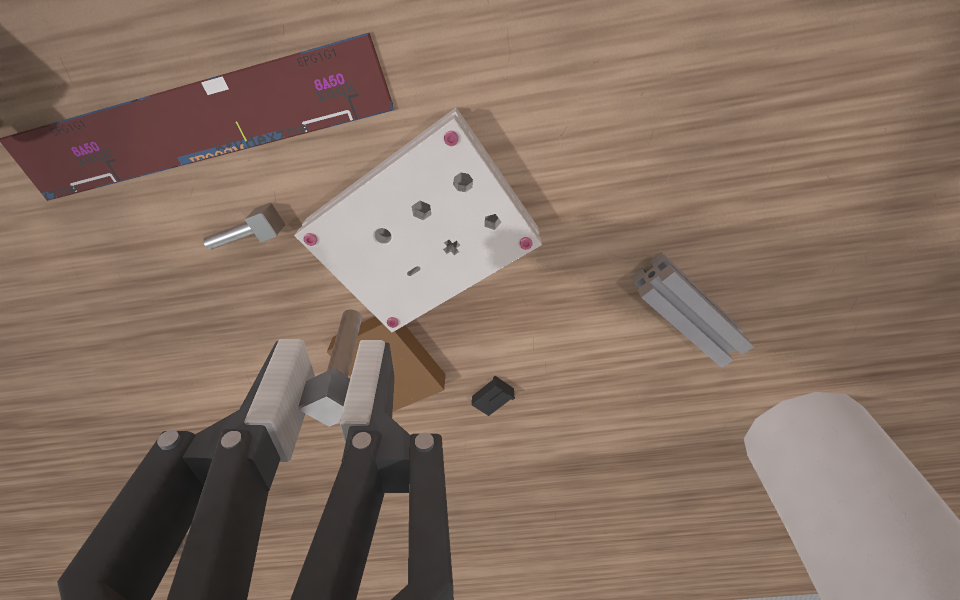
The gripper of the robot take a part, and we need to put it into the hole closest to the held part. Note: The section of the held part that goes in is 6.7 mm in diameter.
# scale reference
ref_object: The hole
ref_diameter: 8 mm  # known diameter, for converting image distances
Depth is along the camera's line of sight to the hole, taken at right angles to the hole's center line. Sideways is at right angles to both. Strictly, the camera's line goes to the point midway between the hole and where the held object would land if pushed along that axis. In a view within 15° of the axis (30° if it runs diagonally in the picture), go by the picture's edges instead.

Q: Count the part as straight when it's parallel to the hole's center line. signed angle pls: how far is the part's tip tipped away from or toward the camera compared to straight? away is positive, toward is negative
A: -10.1°

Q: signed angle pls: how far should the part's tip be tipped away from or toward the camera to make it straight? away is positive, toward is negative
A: +10.1°

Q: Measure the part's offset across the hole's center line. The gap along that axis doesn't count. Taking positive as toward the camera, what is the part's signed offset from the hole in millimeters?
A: +2.6 mm

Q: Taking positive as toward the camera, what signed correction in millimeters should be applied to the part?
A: -2.6 mm

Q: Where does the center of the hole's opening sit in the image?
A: (382, 236)

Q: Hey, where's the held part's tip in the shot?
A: (352, 316)

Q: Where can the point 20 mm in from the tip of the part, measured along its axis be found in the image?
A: (340, 362)

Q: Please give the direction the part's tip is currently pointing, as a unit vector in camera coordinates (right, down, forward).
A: [0.00, -0.71, 0.70]

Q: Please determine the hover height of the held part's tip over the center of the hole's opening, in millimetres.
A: 65.6

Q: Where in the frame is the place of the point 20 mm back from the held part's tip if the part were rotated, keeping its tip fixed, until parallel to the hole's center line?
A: (338, 353)

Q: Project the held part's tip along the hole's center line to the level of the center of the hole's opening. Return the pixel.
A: (383, 231)
